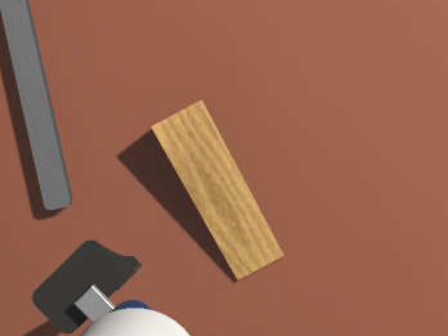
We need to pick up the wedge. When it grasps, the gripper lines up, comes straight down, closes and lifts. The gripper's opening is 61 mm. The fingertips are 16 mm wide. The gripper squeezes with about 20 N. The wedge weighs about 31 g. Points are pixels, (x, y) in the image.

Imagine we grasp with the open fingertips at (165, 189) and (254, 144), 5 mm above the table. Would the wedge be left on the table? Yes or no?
No
